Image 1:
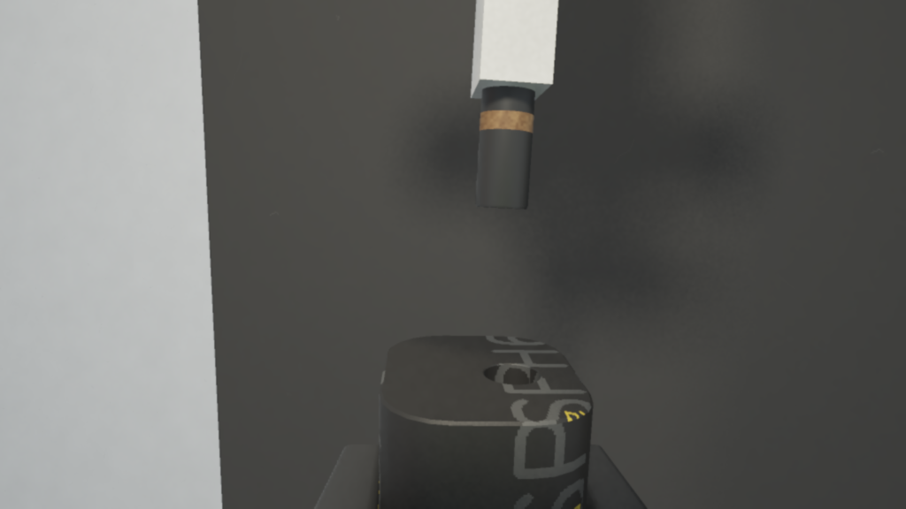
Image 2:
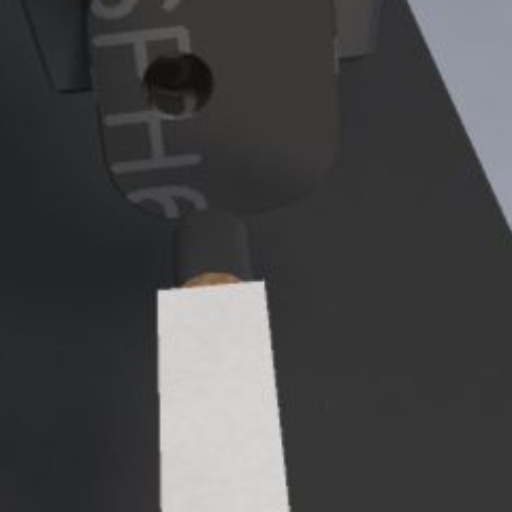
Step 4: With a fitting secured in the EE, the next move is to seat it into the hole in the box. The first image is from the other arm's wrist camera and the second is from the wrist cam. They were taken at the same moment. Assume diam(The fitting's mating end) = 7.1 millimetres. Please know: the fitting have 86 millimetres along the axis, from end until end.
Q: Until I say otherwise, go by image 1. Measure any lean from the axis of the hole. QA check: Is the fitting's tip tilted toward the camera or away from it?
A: The tip is tilted 6° toward the camera.

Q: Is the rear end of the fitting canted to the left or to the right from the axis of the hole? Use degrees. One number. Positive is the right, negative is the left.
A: 1

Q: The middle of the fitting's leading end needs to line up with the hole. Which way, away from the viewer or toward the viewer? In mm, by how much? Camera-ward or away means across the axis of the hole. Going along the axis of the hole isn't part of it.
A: 6 mm toward

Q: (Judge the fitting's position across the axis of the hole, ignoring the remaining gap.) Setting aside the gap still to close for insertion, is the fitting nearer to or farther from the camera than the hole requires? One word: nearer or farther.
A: farther

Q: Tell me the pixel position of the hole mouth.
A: (512, 373)

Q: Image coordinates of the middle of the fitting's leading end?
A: (501, 207)

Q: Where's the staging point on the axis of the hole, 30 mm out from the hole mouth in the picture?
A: (522, 141)

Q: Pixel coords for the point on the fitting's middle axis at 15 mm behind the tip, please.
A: (508, 95)

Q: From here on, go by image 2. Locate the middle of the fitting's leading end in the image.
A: (210, 237)

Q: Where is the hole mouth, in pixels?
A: (177, 85)

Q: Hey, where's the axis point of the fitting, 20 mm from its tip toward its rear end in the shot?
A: (219, 378)

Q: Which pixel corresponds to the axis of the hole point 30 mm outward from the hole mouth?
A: (193, 231)

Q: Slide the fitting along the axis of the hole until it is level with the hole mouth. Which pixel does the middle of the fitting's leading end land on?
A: (197, 135)

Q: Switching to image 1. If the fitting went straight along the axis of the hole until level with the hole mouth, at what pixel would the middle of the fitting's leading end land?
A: (495, 357)

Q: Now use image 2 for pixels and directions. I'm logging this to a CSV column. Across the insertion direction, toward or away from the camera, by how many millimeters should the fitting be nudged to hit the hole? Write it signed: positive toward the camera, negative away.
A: 6

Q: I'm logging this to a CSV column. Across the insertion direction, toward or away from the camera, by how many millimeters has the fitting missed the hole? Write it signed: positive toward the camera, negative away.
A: -6

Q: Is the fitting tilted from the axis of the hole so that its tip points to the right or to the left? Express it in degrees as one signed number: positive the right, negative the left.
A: 2
